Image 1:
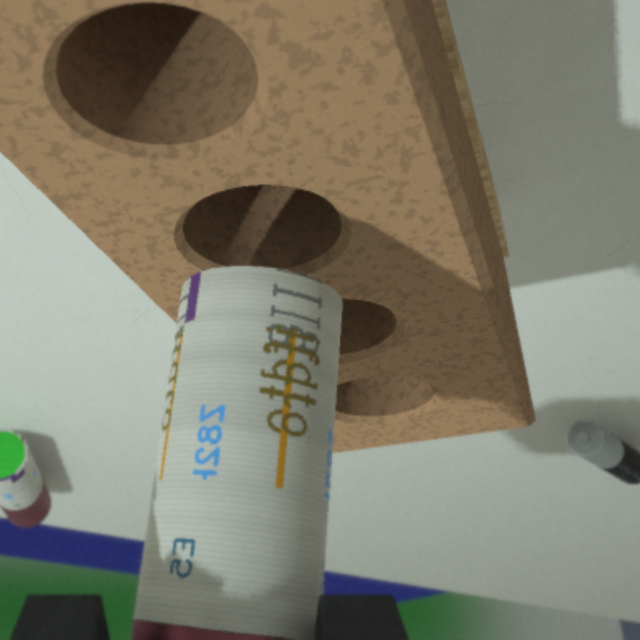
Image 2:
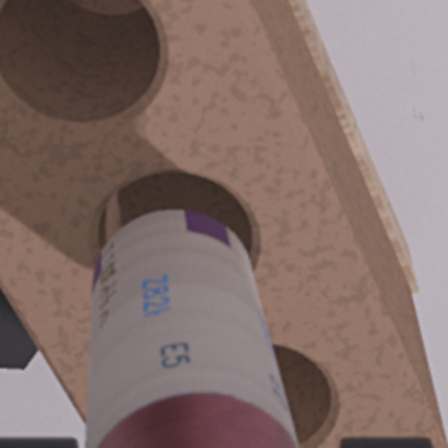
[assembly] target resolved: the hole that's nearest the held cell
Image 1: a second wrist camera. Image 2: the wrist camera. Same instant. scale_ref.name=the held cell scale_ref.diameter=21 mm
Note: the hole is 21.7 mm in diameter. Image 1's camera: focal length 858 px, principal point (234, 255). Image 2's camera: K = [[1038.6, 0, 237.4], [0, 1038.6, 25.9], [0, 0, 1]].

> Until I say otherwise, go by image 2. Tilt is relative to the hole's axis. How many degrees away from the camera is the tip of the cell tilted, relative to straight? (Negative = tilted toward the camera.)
9°
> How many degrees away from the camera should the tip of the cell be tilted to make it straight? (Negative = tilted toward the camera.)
-9°
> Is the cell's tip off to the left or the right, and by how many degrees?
The left, 6°
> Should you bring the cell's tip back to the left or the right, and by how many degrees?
The right, 6°
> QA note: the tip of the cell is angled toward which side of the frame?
Left
